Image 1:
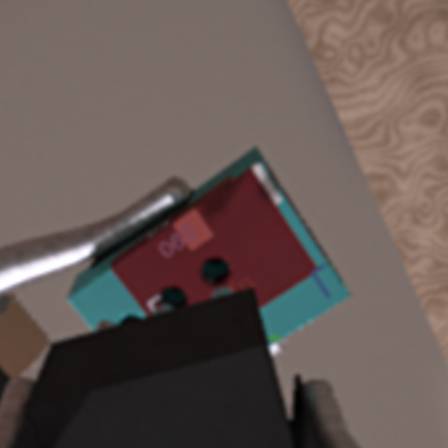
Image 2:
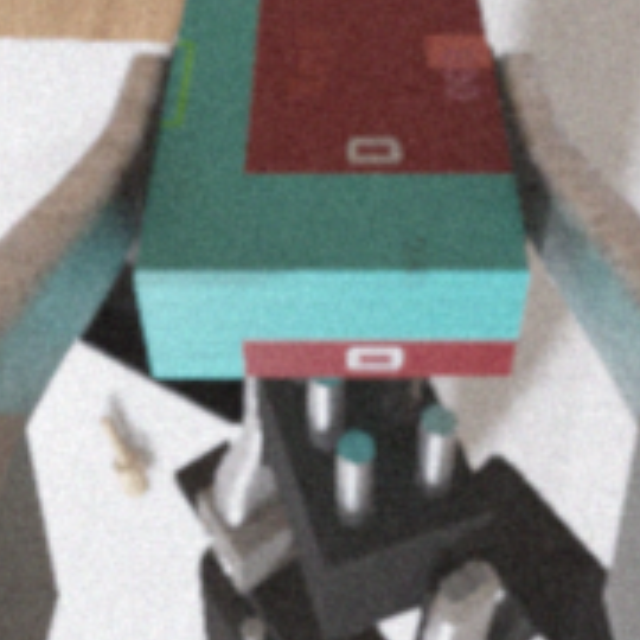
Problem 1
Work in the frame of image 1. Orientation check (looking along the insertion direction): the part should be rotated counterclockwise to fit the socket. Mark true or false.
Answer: True

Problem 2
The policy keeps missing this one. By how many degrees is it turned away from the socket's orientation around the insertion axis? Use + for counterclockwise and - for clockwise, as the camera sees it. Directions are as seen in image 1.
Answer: -19.0°

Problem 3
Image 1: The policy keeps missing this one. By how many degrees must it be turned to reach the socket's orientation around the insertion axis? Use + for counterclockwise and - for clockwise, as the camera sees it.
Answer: 19.0°

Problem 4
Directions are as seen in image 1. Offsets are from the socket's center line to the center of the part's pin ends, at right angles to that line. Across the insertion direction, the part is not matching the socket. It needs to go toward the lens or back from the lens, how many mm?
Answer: Back from the lens, 6 mm.

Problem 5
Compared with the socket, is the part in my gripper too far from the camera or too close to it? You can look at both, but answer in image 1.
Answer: It's too close to the camera.

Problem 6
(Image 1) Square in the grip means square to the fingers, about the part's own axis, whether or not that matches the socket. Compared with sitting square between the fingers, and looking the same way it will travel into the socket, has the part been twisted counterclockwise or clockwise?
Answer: counterclockwise

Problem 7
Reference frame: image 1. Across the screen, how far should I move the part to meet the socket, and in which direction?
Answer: 3 mm to the right

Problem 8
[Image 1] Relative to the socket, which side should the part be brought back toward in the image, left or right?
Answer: Right

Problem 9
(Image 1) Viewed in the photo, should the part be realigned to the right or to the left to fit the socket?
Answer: Right
